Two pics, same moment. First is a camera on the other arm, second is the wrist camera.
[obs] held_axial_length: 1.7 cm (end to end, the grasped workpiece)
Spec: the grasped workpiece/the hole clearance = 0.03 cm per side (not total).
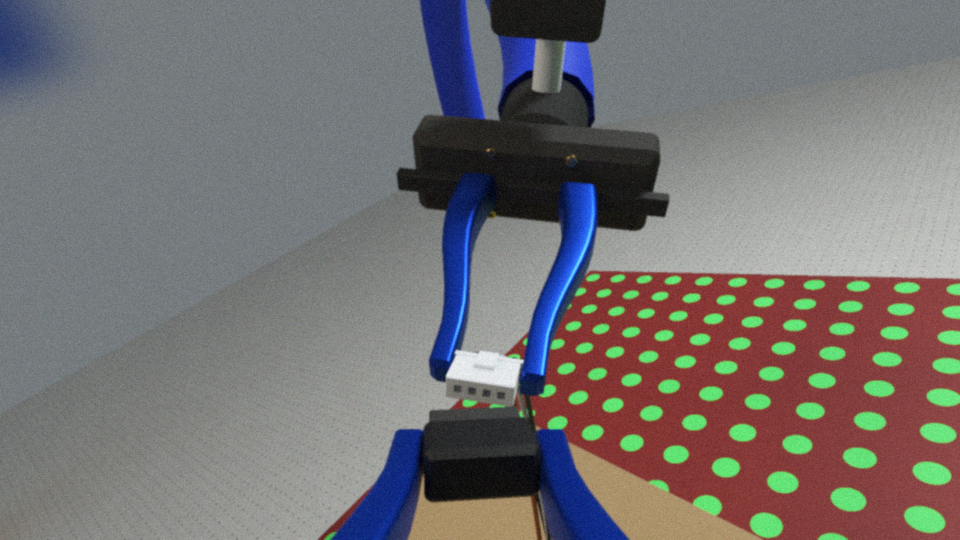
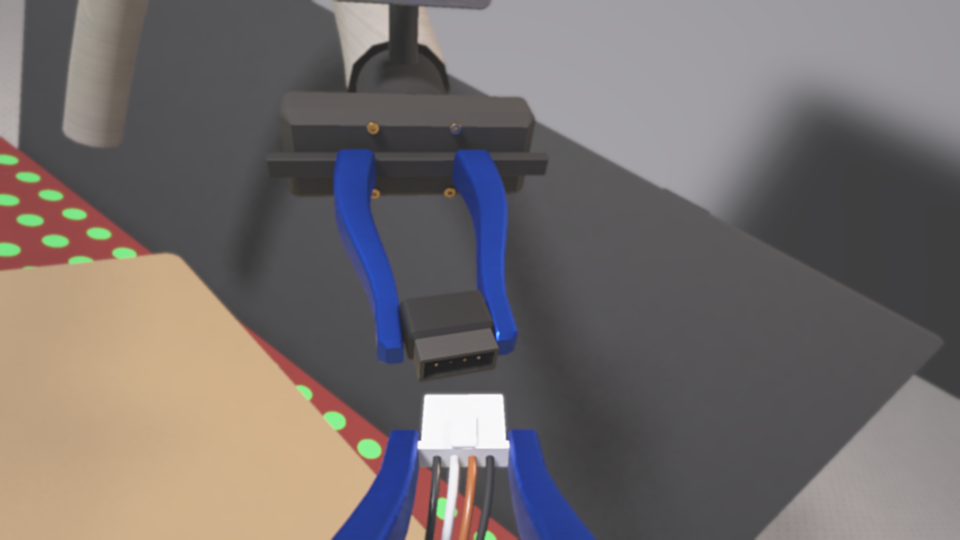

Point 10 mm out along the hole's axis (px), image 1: (470, 408)
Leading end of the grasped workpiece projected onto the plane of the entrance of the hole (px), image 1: (484, 415)
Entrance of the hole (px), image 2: (459, 365)
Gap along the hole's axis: 14.4 mm
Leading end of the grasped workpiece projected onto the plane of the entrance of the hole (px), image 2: (450, 360)
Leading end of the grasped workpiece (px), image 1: (479, 392)
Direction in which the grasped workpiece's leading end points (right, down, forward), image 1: [-0.18, 0.29, -0.94]
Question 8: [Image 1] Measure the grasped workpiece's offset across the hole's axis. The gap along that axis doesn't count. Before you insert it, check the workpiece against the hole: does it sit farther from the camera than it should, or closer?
Closer
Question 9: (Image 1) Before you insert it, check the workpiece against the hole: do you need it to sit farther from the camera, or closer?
Farther
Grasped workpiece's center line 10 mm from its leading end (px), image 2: (463, 434)
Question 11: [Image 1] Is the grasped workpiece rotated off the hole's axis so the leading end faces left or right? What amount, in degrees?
17° left
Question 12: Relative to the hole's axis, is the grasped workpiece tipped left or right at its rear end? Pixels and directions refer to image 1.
Right
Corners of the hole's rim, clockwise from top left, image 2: (424, 362), (494, 351), (491, 367), (423, 379)
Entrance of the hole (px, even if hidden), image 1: (473, 425)
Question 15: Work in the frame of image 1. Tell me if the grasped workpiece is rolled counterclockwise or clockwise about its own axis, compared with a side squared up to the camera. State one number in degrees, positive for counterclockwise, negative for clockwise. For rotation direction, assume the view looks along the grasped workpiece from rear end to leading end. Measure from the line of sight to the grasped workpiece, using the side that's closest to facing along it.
-13
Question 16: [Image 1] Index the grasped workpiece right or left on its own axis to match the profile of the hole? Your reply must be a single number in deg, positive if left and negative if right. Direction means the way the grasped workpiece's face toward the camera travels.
4
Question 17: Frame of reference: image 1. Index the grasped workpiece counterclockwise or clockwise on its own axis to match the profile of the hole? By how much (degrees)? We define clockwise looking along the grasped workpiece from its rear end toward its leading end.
4° clockwise
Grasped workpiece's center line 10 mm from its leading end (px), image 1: (485, 375)
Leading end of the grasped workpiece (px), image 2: (463, 403)
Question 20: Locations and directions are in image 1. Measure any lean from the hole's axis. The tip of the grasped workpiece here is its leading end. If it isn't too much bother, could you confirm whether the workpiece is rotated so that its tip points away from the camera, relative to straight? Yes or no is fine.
Yes
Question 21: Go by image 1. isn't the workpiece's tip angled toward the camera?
no
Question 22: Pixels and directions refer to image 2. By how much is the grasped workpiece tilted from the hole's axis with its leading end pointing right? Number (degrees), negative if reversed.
14
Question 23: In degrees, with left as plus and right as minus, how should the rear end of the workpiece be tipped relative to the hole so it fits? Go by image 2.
-14°
